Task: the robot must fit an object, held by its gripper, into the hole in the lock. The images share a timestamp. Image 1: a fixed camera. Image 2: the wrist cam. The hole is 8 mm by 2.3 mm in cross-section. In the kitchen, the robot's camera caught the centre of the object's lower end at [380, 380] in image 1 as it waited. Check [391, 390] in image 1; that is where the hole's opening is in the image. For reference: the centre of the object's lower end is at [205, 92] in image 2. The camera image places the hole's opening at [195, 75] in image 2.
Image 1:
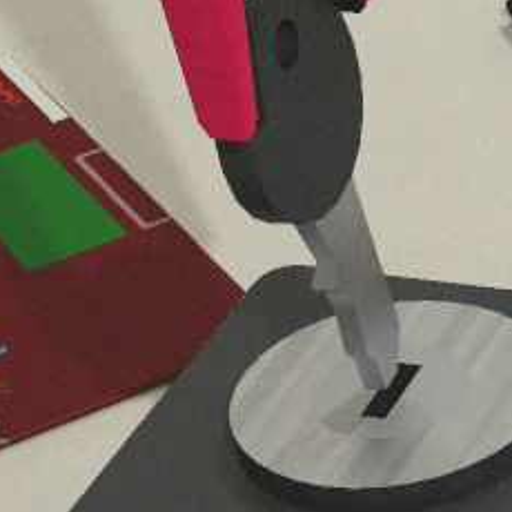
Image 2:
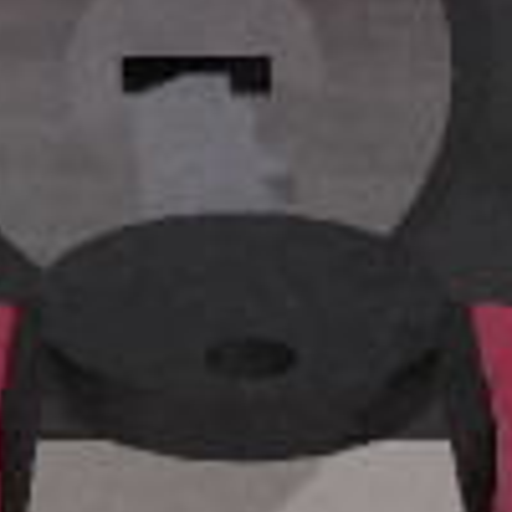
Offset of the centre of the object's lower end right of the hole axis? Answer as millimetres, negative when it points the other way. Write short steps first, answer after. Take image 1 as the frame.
Tip at [380, 380], hole at [391, 390]
Gap along the axis ≈ 1.3 mm
Pushed straight in, it lands at [382, 393]
Its miss has a component of 9.1 px left
Scale that way ≈ 11.86 px/mm
Offset = 9.1 / 11.86 = 0.8 mm
So: -0.8
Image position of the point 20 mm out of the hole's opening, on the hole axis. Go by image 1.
[357, 191]
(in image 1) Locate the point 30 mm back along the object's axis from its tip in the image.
[282, 83]
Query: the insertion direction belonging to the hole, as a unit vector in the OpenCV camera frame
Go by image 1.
[0.07, 0.84, 0.54]
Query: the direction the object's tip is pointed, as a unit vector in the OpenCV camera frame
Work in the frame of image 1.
[0.19, 0.81, 0.55]
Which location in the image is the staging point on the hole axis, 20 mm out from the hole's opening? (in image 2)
[194, 192]
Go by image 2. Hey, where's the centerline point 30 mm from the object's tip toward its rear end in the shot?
[245, 350]
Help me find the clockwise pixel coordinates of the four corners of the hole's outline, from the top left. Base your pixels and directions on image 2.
[120, 54], [270, 54], [270, 95], [121, 95]
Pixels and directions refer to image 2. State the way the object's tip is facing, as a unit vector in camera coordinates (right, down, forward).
[-0.06, -0.31, 0.95]
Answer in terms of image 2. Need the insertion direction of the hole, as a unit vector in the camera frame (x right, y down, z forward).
[0.00, -0.21, 0.98]
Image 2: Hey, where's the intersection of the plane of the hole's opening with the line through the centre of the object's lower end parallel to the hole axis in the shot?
[205, 85]
